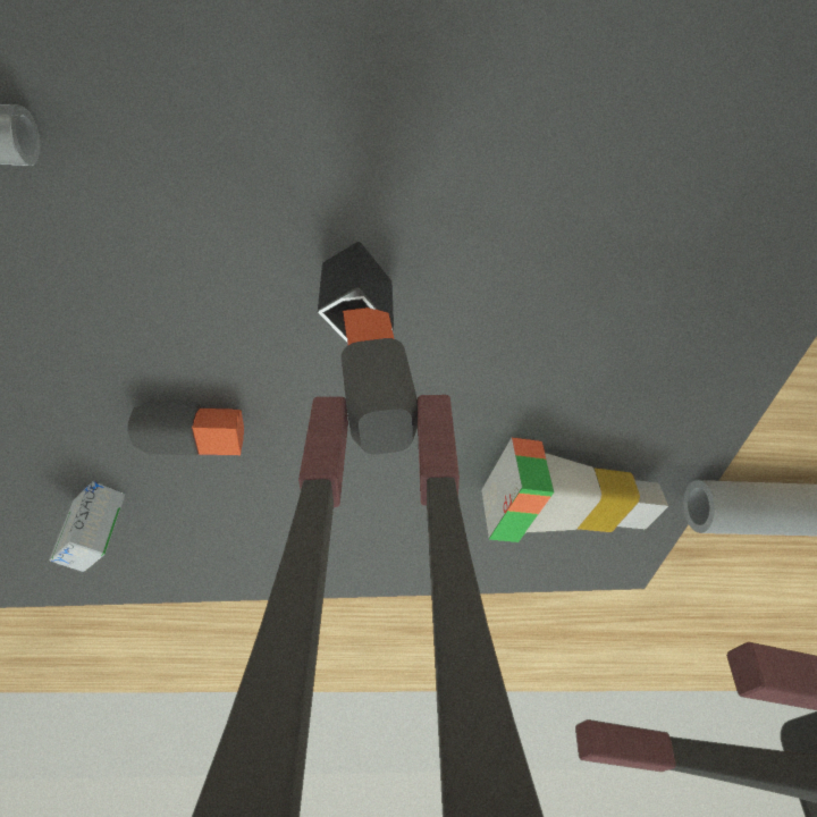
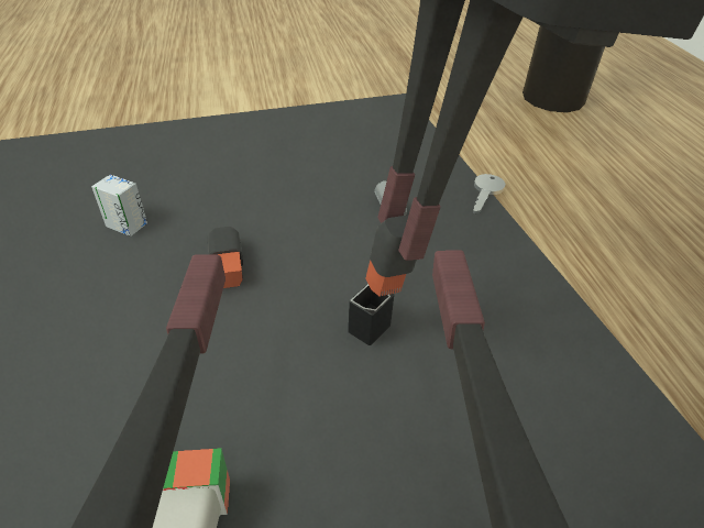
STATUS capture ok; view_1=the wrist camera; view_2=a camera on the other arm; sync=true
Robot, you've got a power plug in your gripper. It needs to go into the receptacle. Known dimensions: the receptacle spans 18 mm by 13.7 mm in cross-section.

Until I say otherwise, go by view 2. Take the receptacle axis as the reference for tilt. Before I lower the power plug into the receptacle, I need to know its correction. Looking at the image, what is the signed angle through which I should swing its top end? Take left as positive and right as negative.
7°
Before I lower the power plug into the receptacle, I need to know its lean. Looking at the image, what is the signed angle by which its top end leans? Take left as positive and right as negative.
-7°
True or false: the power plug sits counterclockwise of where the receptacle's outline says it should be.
False.
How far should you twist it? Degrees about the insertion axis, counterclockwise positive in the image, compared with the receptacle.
+31
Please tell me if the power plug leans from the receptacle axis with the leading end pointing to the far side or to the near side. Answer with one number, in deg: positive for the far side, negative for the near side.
+4
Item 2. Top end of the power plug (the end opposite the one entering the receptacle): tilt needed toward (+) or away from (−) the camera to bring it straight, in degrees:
-4°
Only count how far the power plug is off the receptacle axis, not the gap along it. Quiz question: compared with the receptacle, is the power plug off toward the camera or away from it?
Toward it
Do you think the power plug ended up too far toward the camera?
Yes
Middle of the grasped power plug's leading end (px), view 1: [368, 332]
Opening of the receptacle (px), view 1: [356, 321]
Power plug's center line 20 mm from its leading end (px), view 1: [375, 373]
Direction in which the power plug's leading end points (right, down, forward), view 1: [-0.15, -0.67, 0.73]
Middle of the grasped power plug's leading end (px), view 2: [385, 285]
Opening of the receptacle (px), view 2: [372, 297]
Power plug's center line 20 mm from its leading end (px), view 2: [392, 259]
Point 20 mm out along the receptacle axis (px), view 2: [374, 270]
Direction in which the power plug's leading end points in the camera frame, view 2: [-0.14, 0.67, 0.73]
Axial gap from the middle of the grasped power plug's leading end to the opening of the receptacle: 12 mm
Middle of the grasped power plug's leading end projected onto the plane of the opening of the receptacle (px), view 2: [383, 300]
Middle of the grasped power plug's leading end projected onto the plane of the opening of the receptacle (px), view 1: [368, 308]
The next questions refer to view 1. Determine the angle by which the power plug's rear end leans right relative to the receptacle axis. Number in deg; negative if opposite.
+6
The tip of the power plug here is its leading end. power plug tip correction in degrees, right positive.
6
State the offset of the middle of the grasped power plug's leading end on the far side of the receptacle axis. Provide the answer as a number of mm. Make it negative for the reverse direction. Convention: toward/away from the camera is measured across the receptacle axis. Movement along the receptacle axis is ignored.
-5
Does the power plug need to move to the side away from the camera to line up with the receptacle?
Yes
